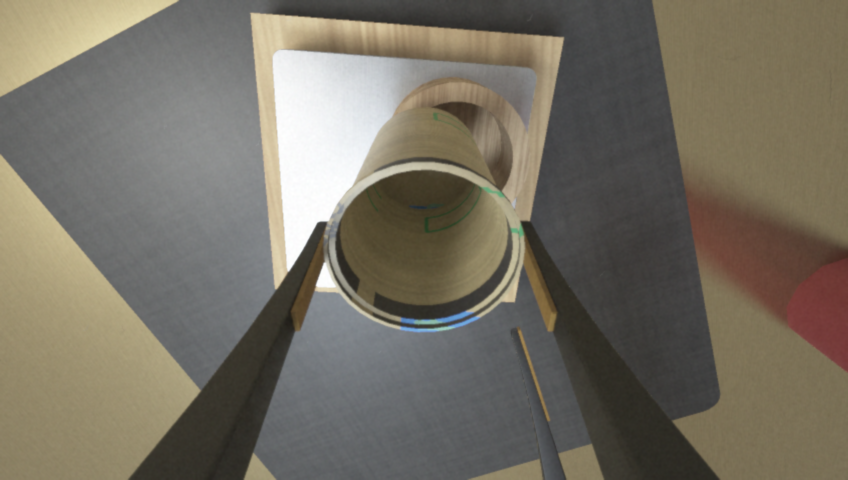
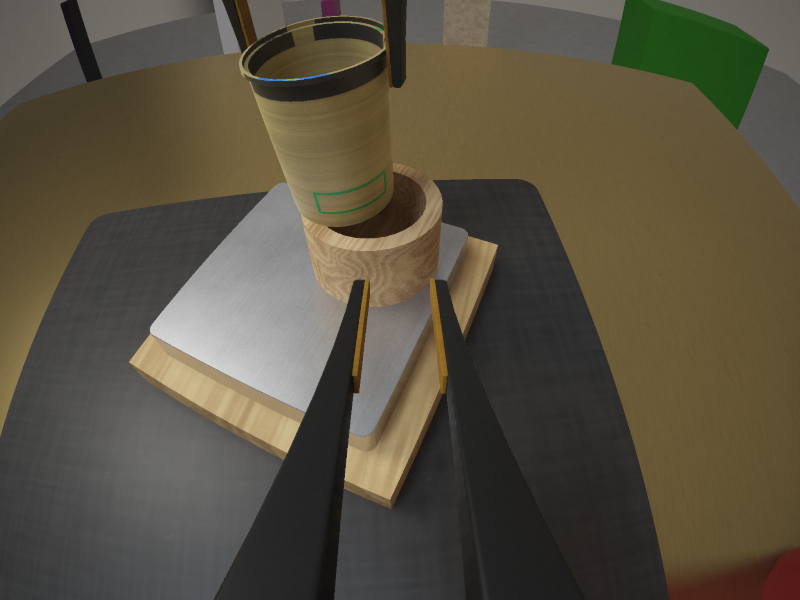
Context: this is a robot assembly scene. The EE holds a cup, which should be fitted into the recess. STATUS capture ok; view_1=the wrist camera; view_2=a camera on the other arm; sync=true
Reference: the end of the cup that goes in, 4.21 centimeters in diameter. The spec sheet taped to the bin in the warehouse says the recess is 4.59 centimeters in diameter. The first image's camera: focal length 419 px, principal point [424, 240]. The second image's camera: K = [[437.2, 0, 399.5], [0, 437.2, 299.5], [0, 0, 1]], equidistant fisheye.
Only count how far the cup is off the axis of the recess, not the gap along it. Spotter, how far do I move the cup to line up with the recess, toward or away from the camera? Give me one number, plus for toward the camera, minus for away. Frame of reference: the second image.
+6.1 mm

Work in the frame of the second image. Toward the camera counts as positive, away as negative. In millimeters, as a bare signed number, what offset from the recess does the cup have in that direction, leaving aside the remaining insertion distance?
-6.1

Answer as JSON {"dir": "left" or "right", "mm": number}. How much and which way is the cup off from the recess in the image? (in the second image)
{"dir": "left", "mm": 10.8}

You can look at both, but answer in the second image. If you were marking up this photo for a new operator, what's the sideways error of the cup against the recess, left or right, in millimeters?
Left, 10.8 mm

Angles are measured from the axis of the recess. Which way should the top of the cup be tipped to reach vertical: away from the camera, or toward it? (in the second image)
away

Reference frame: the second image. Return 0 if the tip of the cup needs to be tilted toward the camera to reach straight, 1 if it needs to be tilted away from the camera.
0

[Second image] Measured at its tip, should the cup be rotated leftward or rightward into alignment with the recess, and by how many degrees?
Leftward, 3°
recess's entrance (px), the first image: [455, 161]
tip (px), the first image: [424, 162]
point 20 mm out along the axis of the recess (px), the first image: [459, 175]
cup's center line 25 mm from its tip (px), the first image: [424, 188]
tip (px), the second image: [343, 189]
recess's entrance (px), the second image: [371, 200]
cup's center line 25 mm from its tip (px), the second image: [334, 143]
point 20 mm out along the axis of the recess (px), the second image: [368, 160]
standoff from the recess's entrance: 2.6 mm
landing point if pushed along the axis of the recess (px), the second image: [344, 194]
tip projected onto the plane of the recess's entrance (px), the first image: [423, 160]
